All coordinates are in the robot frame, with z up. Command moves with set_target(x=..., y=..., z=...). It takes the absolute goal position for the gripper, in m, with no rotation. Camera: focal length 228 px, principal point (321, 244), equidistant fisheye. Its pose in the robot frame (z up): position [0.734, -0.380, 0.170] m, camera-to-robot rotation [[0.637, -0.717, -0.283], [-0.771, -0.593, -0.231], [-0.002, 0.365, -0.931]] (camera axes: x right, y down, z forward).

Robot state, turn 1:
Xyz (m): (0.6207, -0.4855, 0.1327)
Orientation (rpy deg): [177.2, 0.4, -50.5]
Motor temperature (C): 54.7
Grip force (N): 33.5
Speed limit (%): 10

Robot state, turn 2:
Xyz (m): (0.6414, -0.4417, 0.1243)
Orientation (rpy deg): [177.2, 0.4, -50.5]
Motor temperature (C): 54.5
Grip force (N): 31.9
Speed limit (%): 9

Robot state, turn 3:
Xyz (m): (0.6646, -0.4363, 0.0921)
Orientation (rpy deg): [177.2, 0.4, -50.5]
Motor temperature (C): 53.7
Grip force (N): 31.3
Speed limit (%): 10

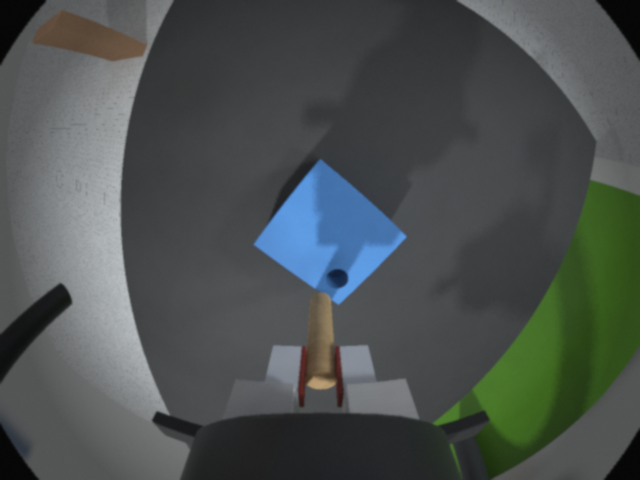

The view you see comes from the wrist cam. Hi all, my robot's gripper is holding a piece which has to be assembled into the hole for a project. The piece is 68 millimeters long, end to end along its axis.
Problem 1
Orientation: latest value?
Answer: [177.2, 0.4, -50.5]

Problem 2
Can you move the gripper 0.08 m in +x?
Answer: set_target(x=0.7446, y=-0.4363, z=0.0921)

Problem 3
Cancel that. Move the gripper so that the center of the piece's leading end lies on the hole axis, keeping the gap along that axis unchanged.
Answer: set_target(x=0.6845, y=-0.4343, z=0.0921)

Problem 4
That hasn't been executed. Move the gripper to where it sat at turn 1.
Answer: set_target(x=0.6207, y=-0.4855, z=0.1327)
